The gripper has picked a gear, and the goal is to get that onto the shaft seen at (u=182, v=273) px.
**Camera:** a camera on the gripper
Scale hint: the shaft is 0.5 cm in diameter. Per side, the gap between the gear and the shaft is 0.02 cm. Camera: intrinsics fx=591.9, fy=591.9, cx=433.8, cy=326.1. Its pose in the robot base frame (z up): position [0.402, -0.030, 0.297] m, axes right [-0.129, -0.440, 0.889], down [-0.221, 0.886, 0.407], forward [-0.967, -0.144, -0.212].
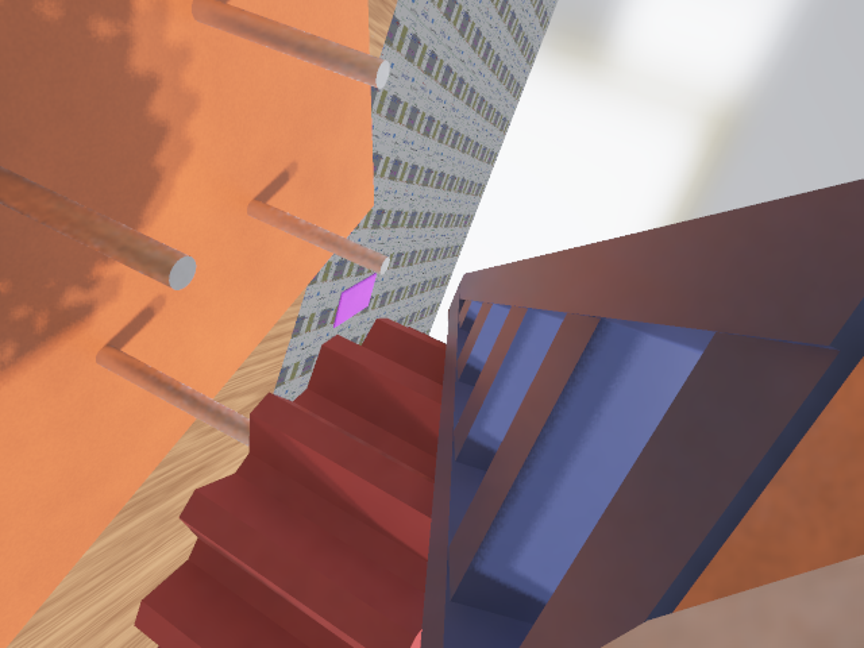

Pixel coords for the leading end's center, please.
[313, 510]
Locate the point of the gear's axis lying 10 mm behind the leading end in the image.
[379, 551]
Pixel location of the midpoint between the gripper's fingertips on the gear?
[401, 476]
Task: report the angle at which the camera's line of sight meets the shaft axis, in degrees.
55.0
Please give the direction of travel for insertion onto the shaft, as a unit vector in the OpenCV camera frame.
[-0.89, -0.41, 0.21]
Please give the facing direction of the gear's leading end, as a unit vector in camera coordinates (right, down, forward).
[-0.86, -0.39, 0.34]
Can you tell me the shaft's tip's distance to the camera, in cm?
8.8 cm
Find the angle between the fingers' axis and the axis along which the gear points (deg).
62.3
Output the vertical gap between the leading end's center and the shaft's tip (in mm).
30.7
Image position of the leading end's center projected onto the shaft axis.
[378, 368]
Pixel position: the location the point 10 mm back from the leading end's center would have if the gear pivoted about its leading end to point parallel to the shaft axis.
[383, 549]
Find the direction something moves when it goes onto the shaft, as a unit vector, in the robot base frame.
[0.00, 0.00, -1.00]
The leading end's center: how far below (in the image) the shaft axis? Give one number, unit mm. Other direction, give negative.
+19.1
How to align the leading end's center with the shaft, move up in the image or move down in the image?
up
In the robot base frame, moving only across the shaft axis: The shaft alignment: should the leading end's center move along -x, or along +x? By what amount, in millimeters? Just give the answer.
3.0 mm +x
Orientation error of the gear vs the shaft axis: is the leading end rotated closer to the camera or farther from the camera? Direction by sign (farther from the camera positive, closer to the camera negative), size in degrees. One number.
+7.3
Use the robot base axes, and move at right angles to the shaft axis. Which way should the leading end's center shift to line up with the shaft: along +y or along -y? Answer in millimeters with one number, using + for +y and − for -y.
-19.4
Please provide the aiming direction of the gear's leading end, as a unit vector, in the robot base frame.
[-0.13, -0.02, -0.99]
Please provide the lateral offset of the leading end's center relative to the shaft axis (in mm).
19.6
